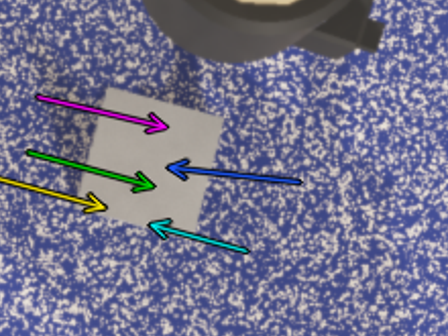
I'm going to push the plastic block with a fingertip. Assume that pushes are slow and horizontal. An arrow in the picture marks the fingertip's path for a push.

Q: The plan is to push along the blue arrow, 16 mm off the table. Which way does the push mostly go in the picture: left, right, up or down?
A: left

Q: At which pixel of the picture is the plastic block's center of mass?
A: [145, 165]

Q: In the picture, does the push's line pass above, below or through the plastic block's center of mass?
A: Through it

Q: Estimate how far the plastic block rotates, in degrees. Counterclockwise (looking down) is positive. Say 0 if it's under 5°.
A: 0
